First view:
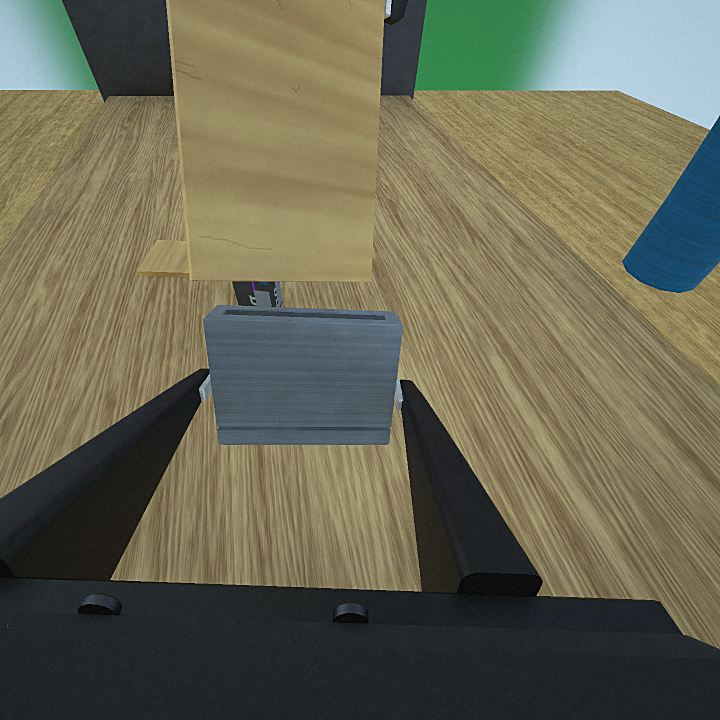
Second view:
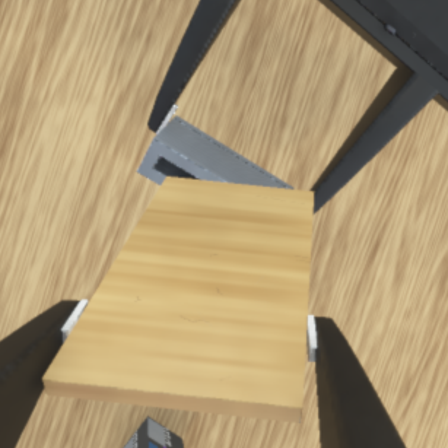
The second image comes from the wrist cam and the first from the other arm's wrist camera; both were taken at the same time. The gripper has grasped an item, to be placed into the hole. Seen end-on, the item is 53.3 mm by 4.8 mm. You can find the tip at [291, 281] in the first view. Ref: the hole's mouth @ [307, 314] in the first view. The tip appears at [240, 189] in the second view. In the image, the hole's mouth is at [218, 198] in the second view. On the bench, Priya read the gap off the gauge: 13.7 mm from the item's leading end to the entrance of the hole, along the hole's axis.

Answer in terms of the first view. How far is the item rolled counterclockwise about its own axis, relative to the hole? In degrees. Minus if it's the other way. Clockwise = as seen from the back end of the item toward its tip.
28
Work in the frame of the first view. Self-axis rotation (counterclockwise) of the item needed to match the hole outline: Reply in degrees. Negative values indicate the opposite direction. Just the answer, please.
-28
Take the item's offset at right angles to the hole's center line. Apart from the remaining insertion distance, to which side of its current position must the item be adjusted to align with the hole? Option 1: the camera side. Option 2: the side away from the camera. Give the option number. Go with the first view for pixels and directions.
2
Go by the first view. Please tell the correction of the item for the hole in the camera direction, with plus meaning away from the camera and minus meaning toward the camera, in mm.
+11 mm
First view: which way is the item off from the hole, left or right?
left
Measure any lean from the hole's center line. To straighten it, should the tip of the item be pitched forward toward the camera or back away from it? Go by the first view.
The tip should be pitched back away from the camera.
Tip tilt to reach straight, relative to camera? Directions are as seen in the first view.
9° away from the camera.
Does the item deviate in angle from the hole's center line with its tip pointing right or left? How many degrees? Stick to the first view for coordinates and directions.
0 degrees
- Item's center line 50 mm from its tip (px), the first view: [289, 80]
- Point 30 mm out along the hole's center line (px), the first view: [306, 219]
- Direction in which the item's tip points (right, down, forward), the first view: [-0.04, 0.96, 0.27]
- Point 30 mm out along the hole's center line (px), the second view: [209, 227]
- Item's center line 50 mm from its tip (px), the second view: [215, 267]
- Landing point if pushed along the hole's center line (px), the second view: [242, 179]
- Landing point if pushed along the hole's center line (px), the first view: [291, 325]
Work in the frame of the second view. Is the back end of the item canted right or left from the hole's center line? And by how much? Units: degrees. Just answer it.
Left, 2 degrees
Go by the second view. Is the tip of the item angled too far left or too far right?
Too far right
